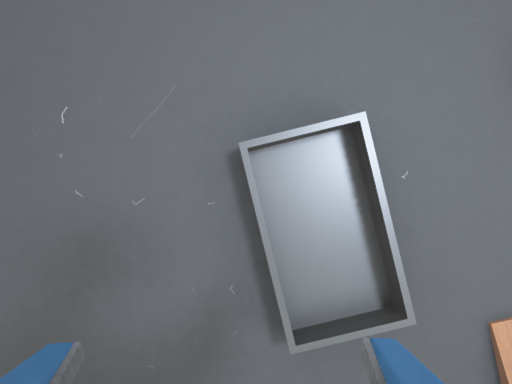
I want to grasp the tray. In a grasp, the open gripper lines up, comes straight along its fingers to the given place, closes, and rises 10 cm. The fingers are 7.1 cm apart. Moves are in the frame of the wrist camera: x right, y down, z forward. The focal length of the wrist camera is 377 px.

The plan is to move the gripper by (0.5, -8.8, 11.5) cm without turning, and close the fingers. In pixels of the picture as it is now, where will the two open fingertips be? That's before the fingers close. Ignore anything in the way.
(186, 107) and (312, 104)

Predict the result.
The fingers miss it, and close on air.

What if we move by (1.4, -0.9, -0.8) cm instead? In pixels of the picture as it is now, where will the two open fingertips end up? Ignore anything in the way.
(126, 325) and (429, 321)

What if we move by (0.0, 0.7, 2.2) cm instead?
(115, 342) and (341, 339)

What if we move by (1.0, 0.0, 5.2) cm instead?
(169, 294) and (349, 291)
